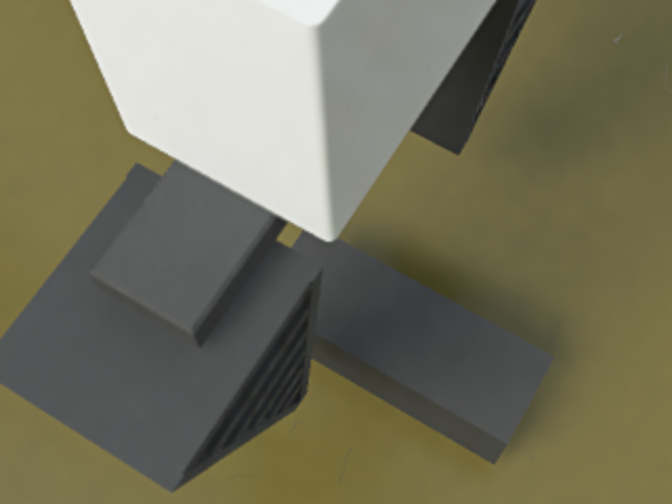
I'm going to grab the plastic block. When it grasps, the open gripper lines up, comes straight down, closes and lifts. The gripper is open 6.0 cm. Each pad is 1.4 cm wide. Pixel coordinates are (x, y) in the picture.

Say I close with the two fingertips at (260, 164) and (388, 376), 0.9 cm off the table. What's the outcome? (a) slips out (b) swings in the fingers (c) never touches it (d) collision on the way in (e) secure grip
d
